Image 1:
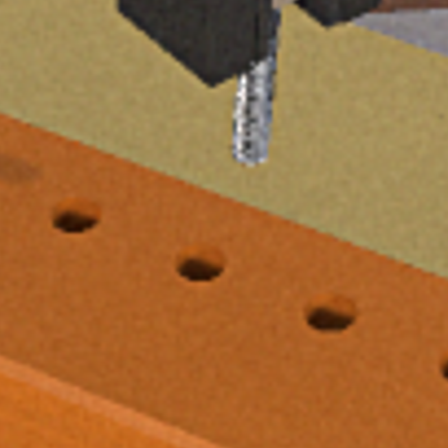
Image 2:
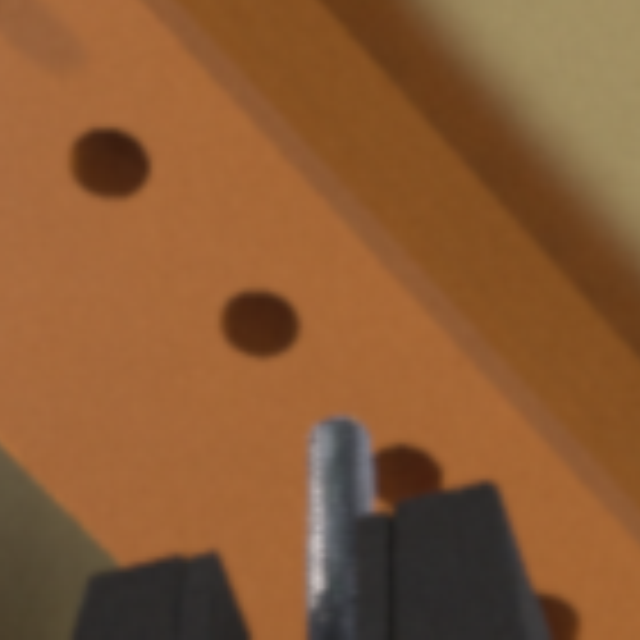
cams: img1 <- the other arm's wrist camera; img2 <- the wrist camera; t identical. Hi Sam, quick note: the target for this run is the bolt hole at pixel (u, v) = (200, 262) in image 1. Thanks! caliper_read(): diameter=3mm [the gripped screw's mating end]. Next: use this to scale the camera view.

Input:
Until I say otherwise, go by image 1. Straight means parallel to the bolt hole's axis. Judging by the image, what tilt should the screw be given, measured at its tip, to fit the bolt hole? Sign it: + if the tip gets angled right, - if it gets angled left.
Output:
5°
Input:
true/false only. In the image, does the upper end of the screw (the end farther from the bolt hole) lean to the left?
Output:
false
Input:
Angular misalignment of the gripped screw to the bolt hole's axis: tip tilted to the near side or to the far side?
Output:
Near side
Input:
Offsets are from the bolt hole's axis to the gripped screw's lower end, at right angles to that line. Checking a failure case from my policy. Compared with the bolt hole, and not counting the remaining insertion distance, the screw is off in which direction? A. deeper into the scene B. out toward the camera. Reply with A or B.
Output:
A
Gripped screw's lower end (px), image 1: (249, 154)
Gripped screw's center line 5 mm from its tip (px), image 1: (254, 105)
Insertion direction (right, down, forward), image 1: [0.09, 0.66, 0.74]
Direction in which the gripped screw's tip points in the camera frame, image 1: [0.00, 0.71, 0.70]
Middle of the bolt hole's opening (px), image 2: (259, 323)
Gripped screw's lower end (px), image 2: (339, 439)
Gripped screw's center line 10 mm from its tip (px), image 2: (341, 613)
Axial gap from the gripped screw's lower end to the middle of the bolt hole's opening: 9 mm
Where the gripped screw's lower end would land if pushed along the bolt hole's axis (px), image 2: (356, 307)
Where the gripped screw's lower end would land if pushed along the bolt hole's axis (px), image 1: (251, 234)
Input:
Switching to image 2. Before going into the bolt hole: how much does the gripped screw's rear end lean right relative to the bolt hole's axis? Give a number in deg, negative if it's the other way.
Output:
+6
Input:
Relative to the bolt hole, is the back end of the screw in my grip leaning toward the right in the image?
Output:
Yes
